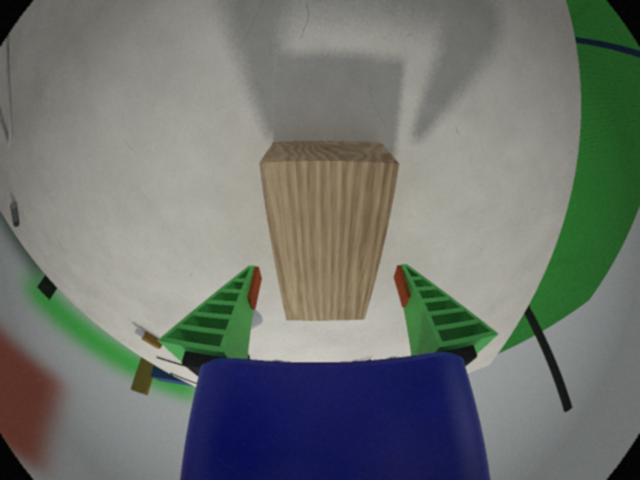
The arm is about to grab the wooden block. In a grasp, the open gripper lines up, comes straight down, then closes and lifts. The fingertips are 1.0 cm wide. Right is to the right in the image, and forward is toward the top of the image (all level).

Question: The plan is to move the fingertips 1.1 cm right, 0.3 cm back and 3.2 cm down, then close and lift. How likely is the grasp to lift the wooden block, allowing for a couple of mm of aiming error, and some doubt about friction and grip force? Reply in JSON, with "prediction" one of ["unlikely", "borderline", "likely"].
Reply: {"prediction": "unlikely"}

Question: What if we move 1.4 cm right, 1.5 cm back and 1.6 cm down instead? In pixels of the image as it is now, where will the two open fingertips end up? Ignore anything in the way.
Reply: [292, 269] and [405, 267]

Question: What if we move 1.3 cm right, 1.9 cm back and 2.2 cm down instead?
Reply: [291, 267] and [399, 265]

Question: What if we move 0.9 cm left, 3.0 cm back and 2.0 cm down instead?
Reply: [260, 280] and [365, 279]

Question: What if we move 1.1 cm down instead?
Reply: [264, 257] and [390, 256]

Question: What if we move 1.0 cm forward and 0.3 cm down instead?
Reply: [258, 253] and [397, 252]

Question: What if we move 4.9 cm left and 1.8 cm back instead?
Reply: [194, 289] and [305, 293]
